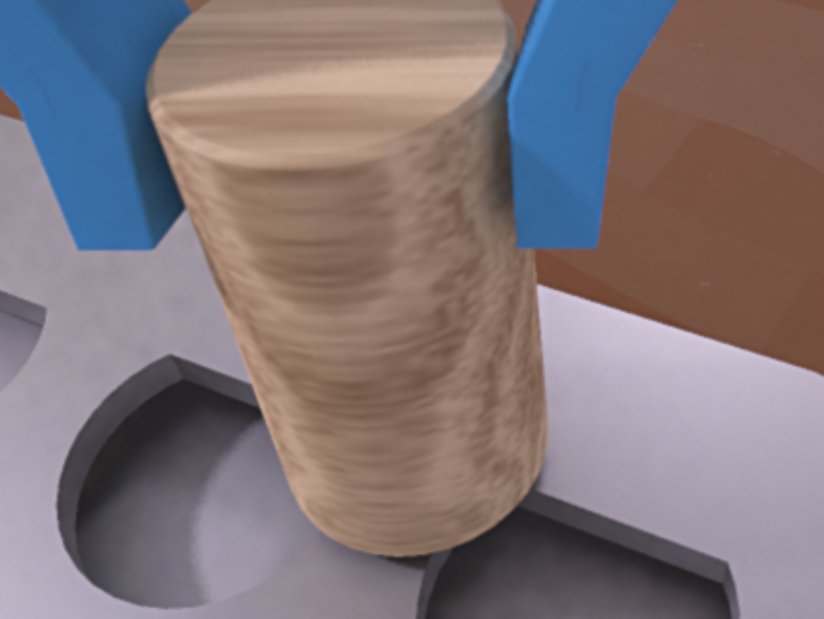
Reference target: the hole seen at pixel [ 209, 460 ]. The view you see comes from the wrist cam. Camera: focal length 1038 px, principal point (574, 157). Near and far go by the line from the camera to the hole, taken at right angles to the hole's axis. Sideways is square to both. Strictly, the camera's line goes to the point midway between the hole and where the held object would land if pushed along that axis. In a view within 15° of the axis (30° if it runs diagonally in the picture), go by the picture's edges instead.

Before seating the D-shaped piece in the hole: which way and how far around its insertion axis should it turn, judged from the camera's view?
clockwise 20°
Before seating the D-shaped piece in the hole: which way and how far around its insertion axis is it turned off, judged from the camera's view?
counterclockwise 20°
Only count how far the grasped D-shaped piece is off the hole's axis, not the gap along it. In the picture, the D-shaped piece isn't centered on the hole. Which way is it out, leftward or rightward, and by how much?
Rightward, 27 mm
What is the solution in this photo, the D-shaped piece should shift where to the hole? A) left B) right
A
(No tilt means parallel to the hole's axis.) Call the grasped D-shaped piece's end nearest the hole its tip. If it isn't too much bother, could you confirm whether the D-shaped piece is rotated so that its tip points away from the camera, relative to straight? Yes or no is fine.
No
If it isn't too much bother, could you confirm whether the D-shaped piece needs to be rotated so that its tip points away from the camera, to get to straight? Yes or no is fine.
Yes
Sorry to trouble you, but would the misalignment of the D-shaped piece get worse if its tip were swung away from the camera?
No
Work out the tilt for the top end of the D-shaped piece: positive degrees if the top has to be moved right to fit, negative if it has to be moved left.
-2°
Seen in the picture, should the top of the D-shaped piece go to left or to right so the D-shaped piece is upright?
left
